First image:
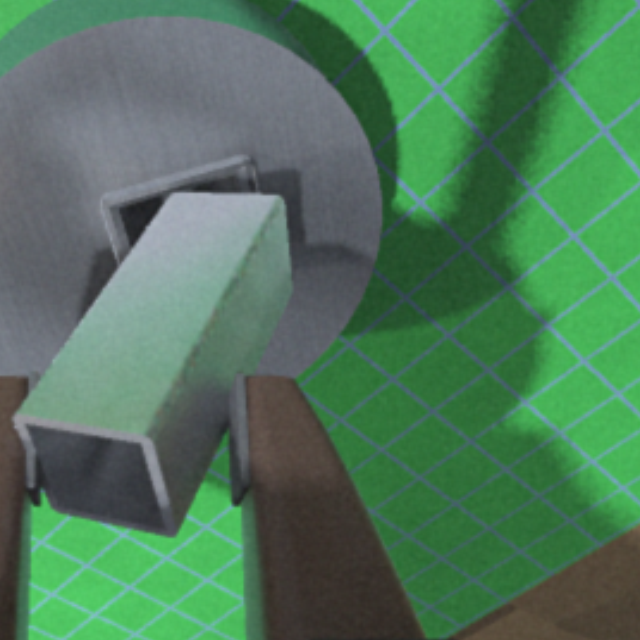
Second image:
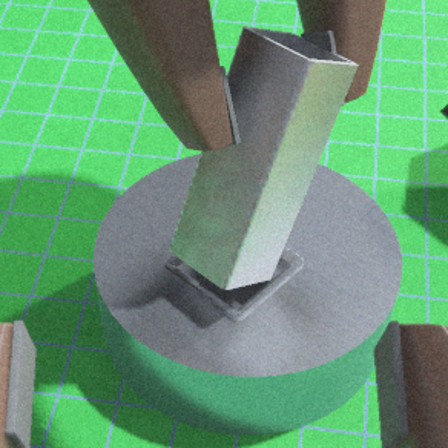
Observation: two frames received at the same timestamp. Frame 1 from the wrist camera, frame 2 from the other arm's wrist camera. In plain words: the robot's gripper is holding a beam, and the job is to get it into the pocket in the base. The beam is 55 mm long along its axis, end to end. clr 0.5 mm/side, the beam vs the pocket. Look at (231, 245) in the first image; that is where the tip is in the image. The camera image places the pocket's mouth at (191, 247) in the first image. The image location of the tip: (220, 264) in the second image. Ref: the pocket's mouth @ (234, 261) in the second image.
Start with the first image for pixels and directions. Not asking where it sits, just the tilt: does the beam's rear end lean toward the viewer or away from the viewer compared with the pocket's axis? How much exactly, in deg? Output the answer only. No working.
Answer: 0°

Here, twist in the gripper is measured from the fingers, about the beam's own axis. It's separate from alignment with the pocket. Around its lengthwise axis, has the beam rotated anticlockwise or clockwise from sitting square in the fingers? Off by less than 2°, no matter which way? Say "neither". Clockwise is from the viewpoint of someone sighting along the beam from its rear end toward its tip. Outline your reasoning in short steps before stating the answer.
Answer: Across its tip, its midline runs from (178, 242) to (288, 248)
Square in the fingers, that would run from (177, 231) to (288, 260)
So it's rolled about 14° anticlockwise
Final answer: Anticlockwise

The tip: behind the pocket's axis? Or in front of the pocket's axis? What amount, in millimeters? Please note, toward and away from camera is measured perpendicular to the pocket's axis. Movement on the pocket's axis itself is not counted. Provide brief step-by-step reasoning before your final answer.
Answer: The first image: tip at (231, 245), pocket at (191, 247)
The second image: tip at (220, 264), pocket at (234, 261)
Let g be the gap along the axis, d the offset away from the first image's camera, and s the offset to the right in the first image
s ≈ 6.8 mm
In the first image it looks 1.4 mm out along the axis: 0.48 g + 0.87 d - 0.04 s = 1.4
In the second image it looks -3.3 mm across the axis (right is positive): -0.8 d - 0.6 s = -3.3
Solving: g = 5.3 mm, d = -1.0 mm
Final answer: In front, 1.0 mm

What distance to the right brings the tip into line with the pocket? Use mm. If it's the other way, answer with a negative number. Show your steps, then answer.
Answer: Tip at (231, 245), pocket at (191, 247)
Gap along the axis ≈ 5.3 mm
Pushed straight in, it lands at (227, 231)
Its miss has a component of 38.9 px to the right
Scale that way ≈ 5.73 px/mm
Offset = 38.9 / 5.73 = 6.8 mm
Final answer: -6.8

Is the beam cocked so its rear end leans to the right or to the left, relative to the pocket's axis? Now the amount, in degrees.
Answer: Left, 28°

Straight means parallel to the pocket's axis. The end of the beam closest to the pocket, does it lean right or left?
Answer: It leans right.

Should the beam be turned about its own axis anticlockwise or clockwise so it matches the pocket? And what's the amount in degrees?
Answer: Anticlockwise, 4°
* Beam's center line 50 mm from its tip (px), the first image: (111, 452)
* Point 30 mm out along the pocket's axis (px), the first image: (214, 342)
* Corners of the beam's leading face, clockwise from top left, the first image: (168, 192), (283, 195), (293, 297), (187, 289)
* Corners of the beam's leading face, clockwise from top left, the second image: (166, 249), (217, 240), (273, 278), (224, 290)
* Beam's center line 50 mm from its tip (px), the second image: (293, 67)
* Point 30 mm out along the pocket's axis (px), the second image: (238, 172)
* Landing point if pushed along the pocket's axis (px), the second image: (220, 278)
